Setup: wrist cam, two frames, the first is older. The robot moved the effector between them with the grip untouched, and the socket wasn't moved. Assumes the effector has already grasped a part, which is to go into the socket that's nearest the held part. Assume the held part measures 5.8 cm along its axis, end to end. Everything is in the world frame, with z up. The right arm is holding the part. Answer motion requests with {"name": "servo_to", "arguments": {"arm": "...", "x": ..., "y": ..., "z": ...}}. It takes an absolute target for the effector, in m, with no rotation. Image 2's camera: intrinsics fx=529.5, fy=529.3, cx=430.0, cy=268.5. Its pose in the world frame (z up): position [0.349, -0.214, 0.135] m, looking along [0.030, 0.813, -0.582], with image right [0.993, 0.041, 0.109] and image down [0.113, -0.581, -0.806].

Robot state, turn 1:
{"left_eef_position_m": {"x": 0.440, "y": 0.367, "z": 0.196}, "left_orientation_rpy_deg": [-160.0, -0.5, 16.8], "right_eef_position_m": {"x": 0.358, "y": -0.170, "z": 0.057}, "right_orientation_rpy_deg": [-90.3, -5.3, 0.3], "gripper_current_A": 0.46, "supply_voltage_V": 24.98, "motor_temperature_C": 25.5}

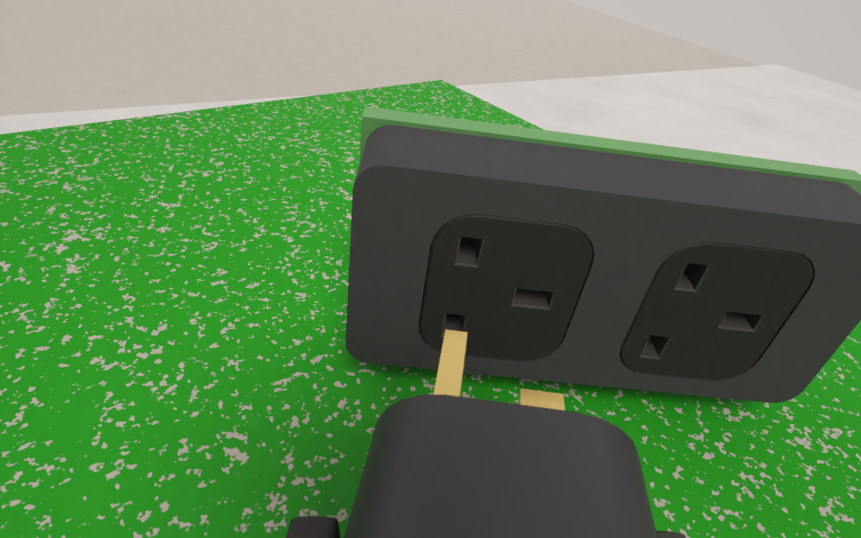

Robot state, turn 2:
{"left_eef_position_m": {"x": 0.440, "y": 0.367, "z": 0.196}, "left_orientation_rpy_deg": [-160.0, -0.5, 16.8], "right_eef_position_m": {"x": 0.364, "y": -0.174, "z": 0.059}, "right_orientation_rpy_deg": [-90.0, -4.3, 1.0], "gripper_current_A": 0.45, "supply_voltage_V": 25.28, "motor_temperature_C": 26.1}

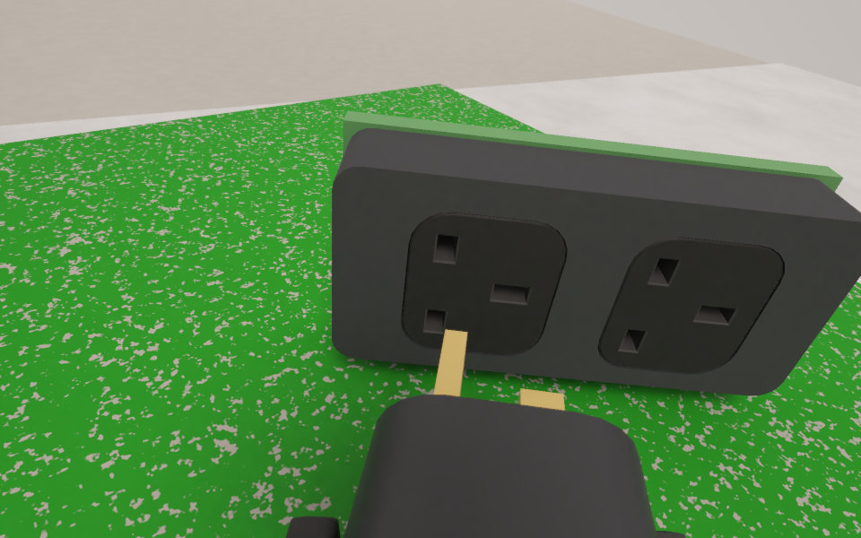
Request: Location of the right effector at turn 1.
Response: {"x": 0.358, "y": -0.170, "z": 0.057}
